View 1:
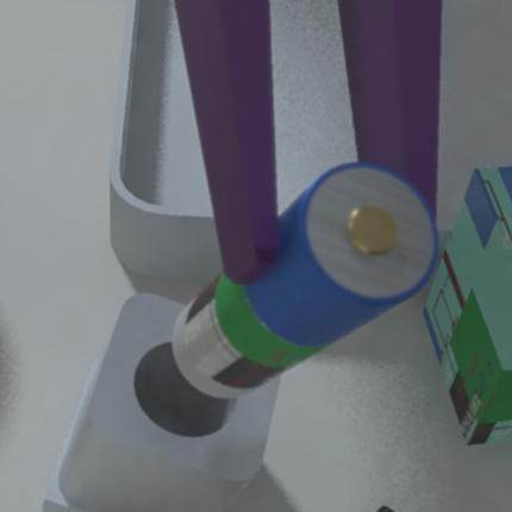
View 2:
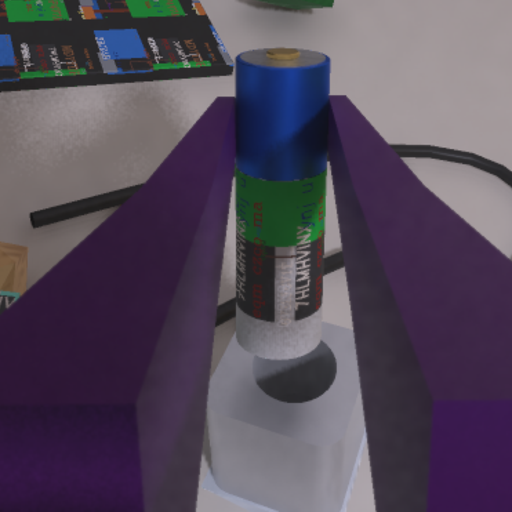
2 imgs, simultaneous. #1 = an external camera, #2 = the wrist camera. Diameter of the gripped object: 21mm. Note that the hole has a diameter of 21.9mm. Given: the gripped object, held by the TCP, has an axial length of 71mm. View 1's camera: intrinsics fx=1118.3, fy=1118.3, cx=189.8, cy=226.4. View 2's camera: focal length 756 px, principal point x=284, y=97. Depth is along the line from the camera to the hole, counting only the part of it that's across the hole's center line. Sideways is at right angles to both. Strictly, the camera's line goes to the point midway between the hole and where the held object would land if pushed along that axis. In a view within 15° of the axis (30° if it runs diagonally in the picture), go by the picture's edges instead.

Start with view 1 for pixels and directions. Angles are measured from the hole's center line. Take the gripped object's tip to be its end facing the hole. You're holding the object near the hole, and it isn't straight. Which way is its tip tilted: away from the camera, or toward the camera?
away

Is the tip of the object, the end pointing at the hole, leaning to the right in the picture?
No

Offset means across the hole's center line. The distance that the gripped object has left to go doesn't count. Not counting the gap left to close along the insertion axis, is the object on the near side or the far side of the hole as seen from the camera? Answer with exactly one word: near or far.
far

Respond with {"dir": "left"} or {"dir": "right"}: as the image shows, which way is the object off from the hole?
{"dir": "right"}
